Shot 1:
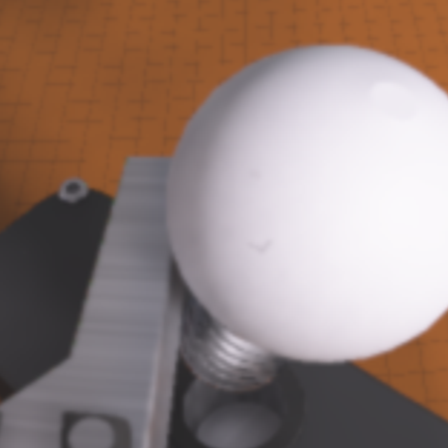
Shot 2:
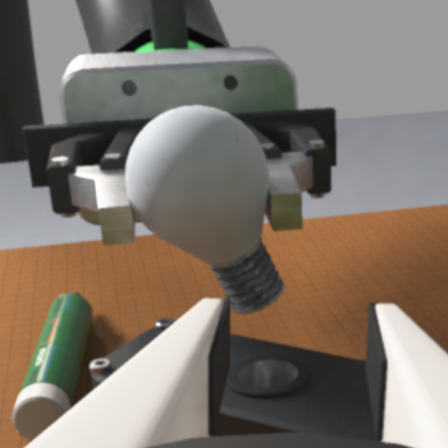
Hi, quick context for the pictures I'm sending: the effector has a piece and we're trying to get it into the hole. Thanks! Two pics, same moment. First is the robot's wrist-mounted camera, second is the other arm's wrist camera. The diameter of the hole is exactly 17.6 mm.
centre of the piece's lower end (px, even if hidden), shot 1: (230, 344)
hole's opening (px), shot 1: (234, 406)
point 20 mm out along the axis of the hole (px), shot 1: (223, 354)
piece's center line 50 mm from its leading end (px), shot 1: (364, 146)
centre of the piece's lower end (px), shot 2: (259, 298)
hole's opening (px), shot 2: (268, 373)
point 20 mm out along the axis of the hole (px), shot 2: (265, 311)
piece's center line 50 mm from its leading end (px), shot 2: (179, 141)
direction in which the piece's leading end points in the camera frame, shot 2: [0.39, 0.81, 0.44]
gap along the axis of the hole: 24 mm
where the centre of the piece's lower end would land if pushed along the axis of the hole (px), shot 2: (263, 373)
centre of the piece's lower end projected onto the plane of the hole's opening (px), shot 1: (242, 408)

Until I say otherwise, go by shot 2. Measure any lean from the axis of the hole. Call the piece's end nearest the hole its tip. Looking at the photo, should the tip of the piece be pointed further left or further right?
It should be pointed further left.

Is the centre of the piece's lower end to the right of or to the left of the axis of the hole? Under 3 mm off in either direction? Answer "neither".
neither

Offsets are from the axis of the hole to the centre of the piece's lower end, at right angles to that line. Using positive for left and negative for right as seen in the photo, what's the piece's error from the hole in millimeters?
+1 mm

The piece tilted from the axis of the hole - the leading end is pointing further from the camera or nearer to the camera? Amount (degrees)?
further, 2°

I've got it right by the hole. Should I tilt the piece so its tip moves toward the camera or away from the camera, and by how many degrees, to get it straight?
Tip toward the camera, 2°

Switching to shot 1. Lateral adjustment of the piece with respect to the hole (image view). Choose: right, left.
Left

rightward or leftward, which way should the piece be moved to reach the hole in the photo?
leftward
